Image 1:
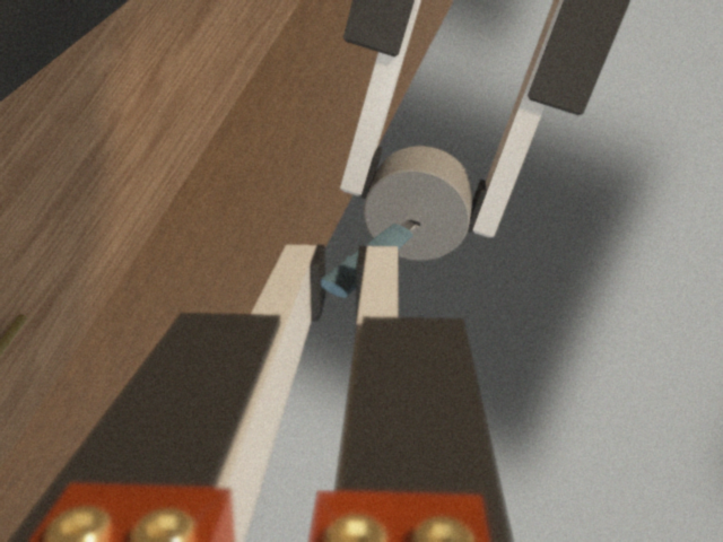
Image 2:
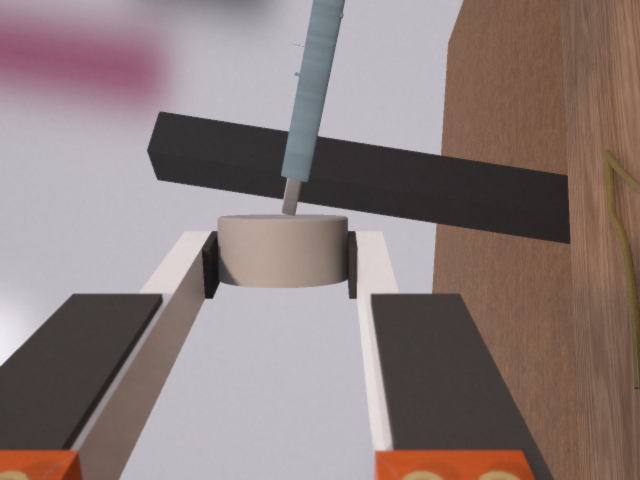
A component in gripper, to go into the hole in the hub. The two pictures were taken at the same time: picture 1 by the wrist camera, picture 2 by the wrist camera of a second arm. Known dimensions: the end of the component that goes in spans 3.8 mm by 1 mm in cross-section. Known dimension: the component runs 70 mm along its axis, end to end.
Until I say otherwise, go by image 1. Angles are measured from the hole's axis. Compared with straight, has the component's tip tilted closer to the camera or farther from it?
Farther from the camera.
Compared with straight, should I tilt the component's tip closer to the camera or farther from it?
Closer to the camera.
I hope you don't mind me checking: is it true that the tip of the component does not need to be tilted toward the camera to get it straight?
No
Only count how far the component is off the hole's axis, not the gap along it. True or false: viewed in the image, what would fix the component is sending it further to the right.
True
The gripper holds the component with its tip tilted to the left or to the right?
The tip is tilted to the right.
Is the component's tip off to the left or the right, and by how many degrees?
The right, 11°
